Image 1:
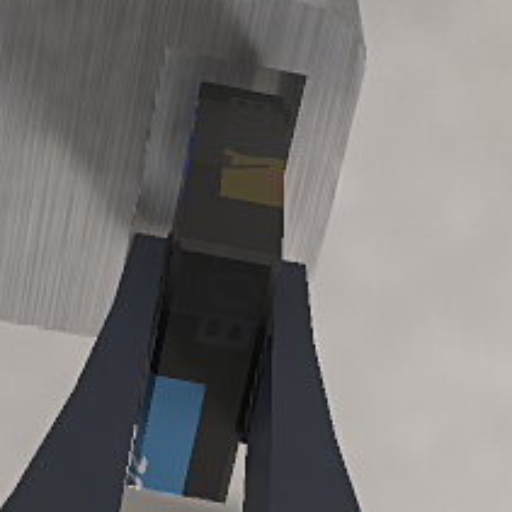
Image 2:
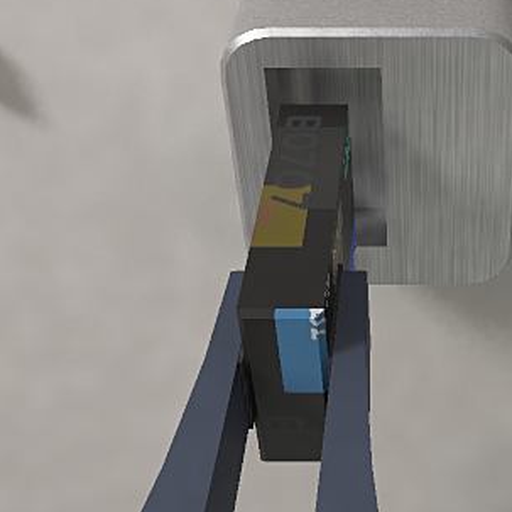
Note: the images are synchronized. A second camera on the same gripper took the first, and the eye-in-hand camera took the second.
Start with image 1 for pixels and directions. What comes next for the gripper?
It's lined up and straight, so push it straight in.
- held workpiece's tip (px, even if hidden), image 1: [220, 190]
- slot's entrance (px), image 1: [209, 192]
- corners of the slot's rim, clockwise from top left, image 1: [165, 47], [307, 75], [249, 327], [116, 303]
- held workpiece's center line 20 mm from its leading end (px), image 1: [213, 263]
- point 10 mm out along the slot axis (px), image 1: [205, 227]
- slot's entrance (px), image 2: [329, 163]
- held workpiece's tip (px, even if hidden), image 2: [321, 175]
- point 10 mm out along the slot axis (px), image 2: [324, 202]
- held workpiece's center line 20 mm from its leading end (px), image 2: [308, 260]
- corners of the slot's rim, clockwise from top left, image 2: [263, 68], [381, 68], [387, 246], [284, 246]
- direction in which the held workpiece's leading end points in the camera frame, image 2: [0.00, -0.58, 0.81]
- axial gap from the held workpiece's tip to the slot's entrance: 1.5 mm
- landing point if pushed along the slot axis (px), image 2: [322, 169]
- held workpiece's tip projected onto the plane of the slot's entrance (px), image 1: [221, 186]
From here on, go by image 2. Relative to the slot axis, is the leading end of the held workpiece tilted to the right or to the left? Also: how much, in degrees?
0°
